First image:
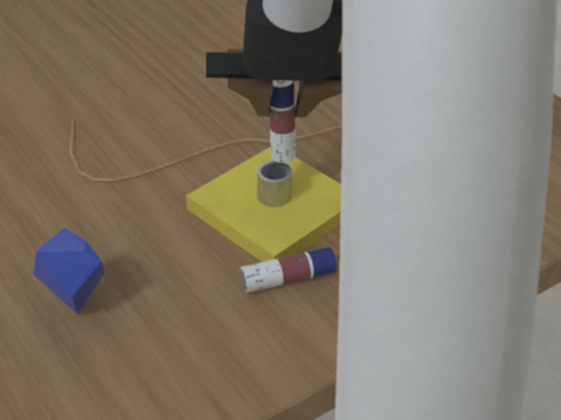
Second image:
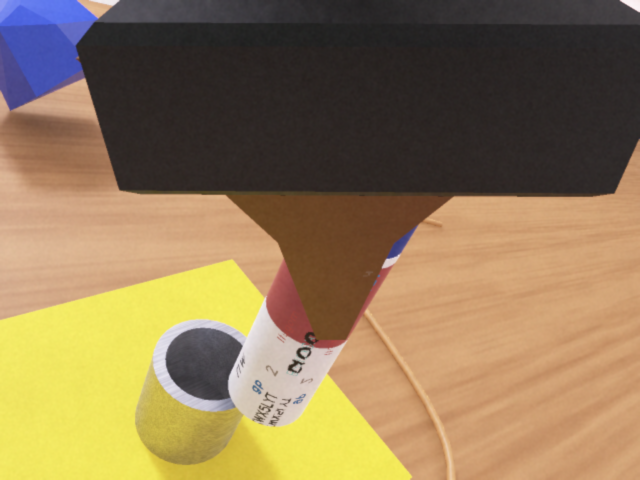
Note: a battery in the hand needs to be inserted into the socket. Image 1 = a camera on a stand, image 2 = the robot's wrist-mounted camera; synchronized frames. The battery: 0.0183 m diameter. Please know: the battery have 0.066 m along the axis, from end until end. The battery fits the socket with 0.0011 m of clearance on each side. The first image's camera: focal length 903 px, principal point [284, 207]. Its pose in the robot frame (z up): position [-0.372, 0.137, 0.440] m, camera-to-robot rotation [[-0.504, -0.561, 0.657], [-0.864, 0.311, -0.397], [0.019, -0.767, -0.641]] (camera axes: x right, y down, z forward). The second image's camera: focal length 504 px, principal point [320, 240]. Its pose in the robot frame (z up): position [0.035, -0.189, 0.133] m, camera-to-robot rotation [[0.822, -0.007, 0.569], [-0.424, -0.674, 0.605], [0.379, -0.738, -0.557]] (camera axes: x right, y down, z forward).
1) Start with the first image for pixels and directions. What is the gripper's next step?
Tilt the battery's tail end 3° to the right, pivoting on its leading end. Shift the battery 6 mm to the left and 14 mm nearer to the camera. Then push it straight in.
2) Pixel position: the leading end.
[283, 155]
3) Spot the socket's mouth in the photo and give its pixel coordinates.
[274, 171]
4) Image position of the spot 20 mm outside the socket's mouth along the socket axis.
[274, 149]
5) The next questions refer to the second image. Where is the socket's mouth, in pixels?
[209, 361]
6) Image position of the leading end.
[267, 390]
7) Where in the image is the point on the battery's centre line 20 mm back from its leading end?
[299, 331]
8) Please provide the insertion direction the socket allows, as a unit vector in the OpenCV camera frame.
[-0.38, 0.74, 0.56]
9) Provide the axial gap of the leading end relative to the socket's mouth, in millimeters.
4 mm
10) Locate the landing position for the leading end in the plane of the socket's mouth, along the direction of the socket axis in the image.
[261, 401]
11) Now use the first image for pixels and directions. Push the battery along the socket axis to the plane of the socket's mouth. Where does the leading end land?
[283, 160]
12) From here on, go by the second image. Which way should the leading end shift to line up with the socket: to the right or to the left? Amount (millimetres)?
left, 15 mm
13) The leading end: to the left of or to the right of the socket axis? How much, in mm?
right, 15 mm
